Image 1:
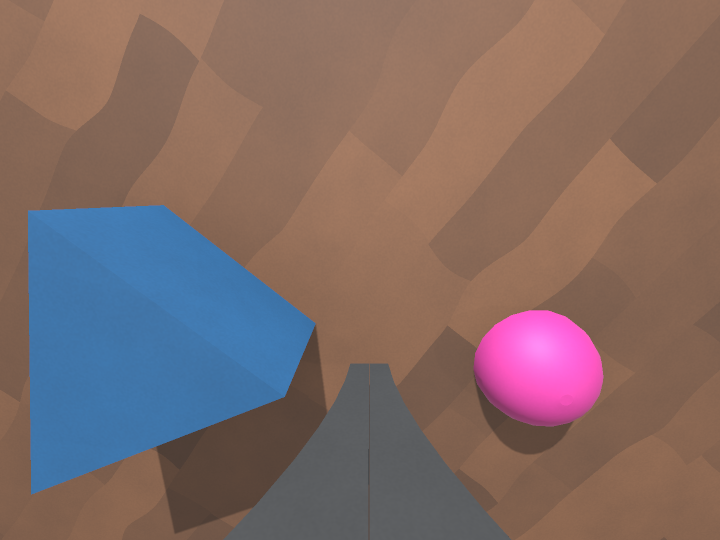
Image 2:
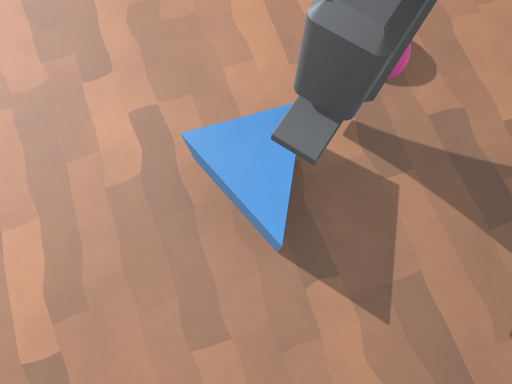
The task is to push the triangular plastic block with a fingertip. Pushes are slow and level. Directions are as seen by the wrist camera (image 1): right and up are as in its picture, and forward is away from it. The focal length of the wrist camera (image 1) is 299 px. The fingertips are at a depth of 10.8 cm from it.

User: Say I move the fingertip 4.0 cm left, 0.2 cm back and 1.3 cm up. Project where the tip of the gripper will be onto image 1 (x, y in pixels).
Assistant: [256, 339]

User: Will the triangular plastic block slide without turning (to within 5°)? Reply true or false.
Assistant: false

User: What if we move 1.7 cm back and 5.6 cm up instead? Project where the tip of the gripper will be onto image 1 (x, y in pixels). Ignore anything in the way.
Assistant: [371, 211]

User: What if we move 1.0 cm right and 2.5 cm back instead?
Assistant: [406, 406]
